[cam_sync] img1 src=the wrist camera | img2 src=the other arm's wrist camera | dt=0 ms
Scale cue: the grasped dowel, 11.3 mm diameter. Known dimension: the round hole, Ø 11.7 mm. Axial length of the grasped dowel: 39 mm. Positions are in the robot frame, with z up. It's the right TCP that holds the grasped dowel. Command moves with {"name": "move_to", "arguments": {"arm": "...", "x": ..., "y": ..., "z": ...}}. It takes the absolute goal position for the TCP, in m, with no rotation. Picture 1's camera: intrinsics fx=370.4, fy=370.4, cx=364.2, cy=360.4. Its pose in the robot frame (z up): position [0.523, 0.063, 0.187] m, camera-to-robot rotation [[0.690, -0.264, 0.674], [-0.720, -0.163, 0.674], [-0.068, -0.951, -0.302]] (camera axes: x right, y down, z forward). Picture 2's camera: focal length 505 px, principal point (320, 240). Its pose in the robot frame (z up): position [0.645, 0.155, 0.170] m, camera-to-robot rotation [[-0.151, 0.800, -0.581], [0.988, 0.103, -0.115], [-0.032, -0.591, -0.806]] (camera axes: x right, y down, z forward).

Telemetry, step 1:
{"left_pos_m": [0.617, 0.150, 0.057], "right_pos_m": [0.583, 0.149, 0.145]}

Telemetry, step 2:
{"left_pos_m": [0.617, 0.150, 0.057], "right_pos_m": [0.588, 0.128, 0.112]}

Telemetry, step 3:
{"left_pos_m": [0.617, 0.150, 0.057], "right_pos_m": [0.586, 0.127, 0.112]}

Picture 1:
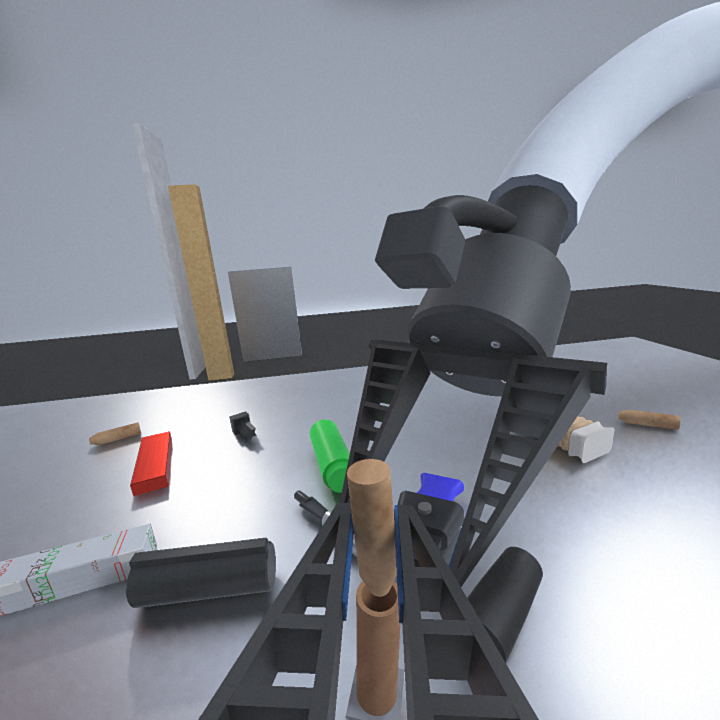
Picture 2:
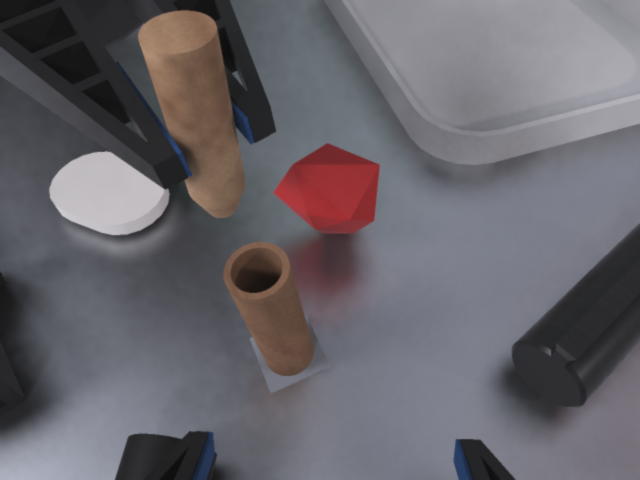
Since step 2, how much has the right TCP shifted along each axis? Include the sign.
[-0.002, -0.001, 0.000]
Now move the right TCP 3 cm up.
{"name": "move_to", "arguments": {"arm": "right", "x": 0.586, "y": 0.127, "z": 0.142}}
